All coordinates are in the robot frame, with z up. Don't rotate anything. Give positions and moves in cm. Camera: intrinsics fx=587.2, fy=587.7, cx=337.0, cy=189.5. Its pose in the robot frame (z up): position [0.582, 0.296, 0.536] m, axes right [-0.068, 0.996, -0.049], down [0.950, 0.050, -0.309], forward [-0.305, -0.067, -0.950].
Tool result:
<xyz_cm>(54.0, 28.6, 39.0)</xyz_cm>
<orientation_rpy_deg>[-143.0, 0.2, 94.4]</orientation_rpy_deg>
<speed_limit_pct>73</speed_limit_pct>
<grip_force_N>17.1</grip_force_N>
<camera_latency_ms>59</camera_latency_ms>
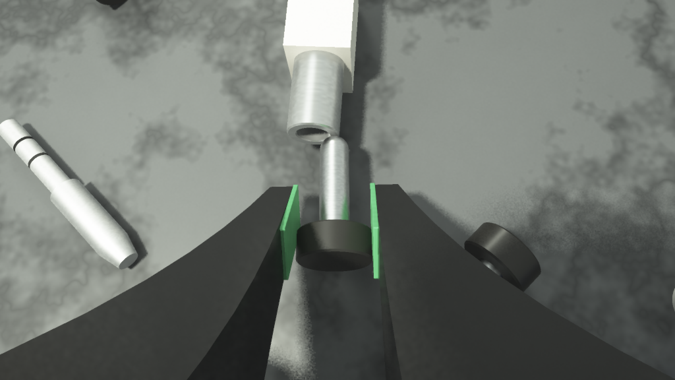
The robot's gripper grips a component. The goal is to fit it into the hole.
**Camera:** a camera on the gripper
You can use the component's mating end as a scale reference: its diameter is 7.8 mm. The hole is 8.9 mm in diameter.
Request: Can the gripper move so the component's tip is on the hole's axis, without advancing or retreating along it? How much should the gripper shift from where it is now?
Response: (0.0, -0.6, 0.1)
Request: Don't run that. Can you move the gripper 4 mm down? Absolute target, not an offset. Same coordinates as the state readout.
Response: (54.0, 28.6, 38.6)
